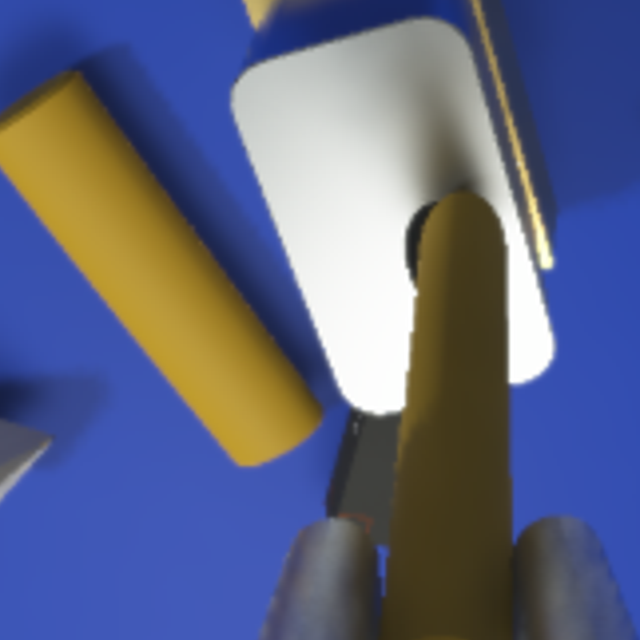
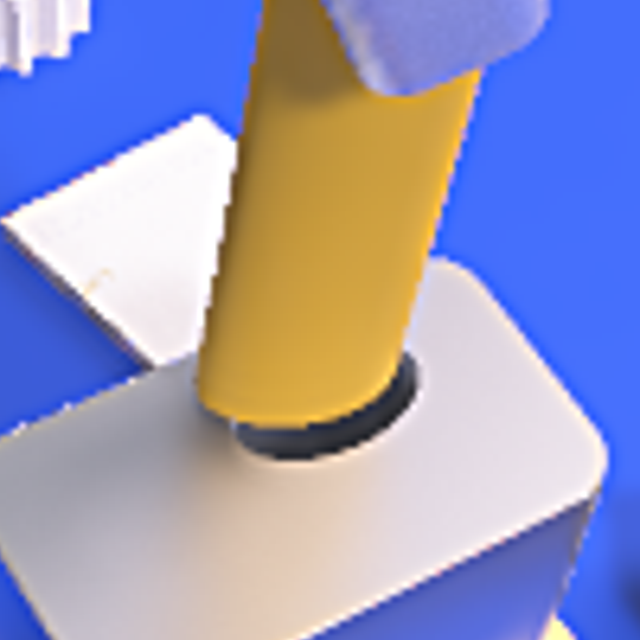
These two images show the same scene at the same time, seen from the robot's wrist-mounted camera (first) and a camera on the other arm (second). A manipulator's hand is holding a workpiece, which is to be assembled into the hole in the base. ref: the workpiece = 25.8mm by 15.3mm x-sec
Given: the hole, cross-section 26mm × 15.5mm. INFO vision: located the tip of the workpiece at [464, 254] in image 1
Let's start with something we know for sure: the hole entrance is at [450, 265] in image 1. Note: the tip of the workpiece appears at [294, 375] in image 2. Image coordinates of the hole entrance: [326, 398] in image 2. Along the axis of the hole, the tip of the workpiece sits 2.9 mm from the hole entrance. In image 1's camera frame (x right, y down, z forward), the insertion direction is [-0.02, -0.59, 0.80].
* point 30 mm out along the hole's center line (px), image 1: [453, 358]
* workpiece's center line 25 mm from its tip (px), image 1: [460, 332]
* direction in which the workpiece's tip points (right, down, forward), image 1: [0.03, -0.60, 0.80]
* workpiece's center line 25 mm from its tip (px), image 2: [322, 259]
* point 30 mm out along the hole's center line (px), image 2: [355, 251]
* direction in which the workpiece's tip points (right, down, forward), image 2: [-0.14, 0.61, 0.78]
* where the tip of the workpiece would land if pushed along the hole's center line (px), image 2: [292, 389]
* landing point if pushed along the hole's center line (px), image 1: [463, 246]

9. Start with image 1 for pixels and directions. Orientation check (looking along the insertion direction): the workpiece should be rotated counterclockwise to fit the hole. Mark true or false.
True

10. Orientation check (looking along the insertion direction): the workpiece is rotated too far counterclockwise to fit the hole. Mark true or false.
False

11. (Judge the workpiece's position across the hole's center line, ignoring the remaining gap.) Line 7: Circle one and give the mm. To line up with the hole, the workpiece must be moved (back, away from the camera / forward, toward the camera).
Back, away from the camera, 3.7 mm

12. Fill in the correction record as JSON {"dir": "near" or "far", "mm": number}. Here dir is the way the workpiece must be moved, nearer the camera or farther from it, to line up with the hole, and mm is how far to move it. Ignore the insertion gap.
{"dir": "far", "mm": 3.7}
